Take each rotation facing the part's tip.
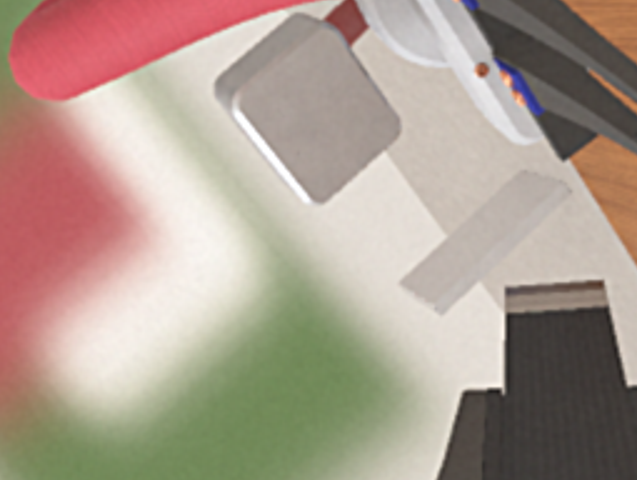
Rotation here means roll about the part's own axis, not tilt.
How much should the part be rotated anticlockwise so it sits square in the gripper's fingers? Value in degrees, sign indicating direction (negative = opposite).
4.3
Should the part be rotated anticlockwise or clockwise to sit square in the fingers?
anticlockwise
